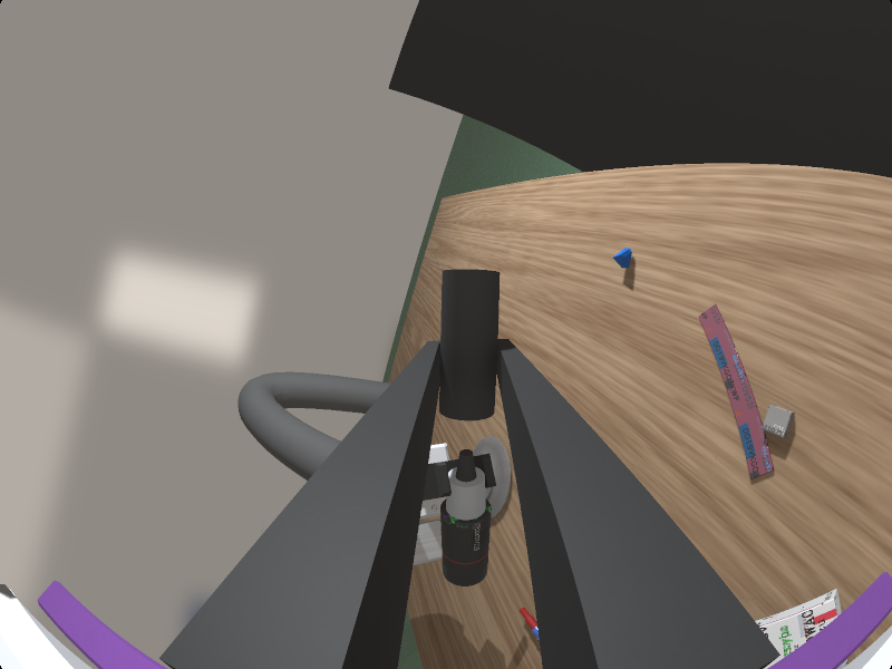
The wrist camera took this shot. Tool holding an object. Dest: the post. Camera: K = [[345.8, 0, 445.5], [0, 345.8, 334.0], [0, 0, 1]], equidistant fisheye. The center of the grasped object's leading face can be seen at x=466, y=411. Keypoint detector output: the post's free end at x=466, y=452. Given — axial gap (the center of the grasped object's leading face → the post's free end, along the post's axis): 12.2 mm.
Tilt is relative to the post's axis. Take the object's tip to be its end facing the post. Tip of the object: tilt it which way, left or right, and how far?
2° to the right
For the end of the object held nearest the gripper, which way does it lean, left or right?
right
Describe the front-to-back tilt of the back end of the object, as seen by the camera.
Leaning away from the camera
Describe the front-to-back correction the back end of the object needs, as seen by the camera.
Leaning toward the camera
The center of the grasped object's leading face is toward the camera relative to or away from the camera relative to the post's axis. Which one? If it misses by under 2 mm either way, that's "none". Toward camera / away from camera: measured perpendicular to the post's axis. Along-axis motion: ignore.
Away
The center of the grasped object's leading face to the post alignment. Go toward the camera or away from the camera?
Toward
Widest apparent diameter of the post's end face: 13 px
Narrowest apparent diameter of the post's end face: 7 px
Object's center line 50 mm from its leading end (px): x=470, y=275
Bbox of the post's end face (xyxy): [459, 449, 472, 455]
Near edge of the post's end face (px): x=466, y=455
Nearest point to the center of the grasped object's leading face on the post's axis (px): x=466, y=423
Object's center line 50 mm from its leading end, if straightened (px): x=465, y=275
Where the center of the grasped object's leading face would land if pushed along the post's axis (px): x=466, y=440
